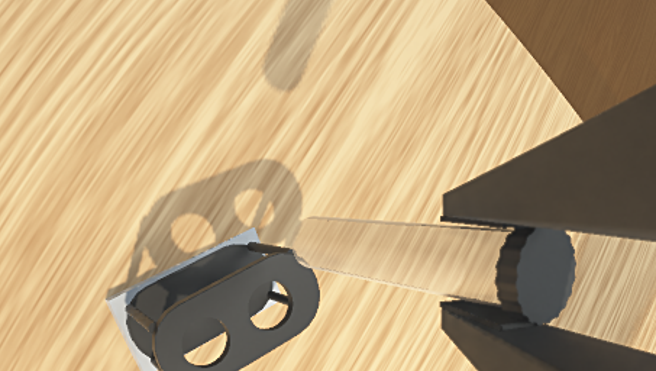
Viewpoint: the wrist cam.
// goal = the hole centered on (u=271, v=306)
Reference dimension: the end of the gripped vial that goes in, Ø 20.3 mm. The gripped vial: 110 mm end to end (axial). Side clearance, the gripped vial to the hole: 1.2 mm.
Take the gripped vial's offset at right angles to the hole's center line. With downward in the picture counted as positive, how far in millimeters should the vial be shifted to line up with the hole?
+30.4 mm

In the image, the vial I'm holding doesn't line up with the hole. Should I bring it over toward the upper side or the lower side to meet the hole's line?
lower

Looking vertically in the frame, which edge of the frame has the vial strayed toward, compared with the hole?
The top edge

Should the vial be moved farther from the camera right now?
Yes

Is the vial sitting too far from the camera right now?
No

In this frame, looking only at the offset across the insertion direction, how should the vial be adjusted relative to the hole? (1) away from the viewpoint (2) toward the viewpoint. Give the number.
1
